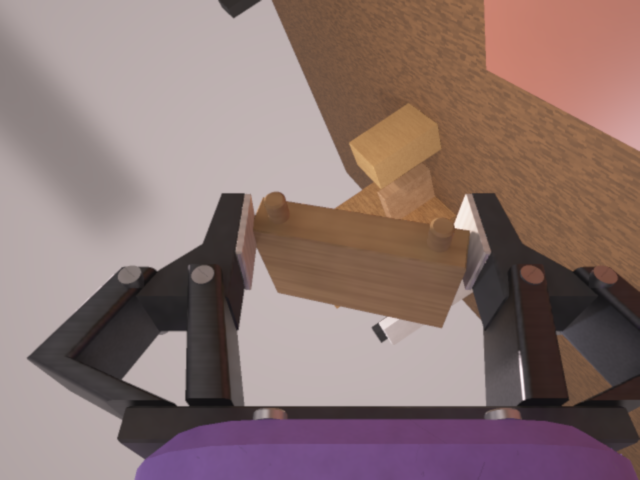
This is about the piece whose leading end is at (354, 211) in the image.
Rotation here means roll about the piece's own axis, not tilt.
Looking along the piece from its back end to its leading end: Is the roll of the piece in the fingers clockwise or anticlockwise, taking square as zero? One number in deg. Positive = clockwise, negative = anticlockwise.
-16
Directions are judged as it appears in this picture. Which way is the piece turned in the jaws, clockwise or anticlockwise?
clockwise
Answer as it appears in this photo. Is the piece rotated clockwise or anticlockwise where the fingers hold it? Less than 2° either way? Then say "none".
clockwise
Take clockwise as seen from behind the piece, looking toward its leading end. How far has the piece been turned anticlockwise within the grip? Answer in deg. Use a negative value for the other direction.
16
